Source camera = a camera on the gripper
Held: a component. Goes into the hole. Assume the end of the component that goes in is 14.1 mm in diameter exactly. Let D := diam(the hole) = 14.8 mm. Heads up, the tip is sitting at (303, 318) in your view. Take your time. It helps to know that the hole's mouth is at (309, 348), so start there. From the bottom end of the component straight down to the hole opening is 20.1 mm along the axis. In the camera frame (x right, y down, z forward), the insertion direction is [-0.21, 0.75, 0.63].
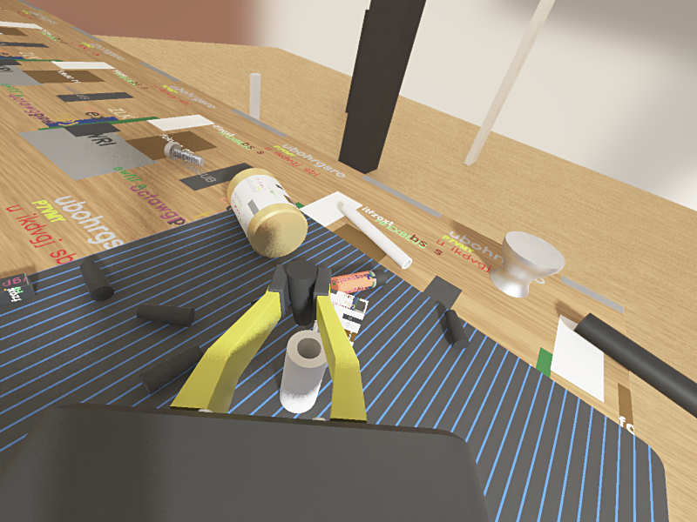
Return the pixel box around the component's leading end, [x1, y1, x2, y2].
[293, 311, 313, 325]
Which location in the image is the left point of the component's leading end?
(293, 317)
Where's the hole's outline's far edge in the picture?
(311, 338)
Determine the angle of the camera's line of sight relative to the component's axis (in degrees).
40 degrees
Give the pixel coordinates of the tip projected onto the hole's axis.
(313, 327)
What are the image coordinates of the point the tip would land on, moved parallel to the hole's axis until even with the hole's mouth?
(299, 339)
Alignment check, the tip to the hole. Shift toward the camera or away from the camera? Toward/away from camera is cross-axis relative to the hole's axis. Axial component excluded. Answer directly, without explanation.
Toward
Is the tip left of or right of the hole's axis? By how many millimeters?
Left, 6.9 mm
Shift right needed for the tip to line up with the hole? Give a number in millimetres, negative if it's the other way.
6.9
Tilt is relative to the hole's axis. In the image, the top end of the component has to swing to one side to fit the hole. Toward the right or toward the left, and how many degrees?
Toward the right, 8°
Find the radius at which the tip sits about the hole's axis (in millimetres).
8.6 mm
